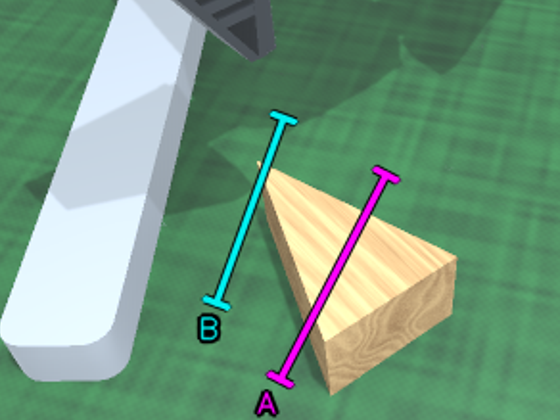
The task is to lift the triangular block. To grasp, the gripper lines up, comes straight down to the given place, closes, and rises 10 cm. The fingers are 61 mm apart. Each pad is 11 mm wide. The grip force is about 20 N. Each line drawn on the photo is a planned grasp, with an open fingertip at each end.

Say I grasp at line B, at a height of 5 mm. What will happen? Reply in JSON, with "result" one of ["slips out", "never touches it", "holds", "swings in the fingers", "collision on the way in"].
{"result": "slips out"}
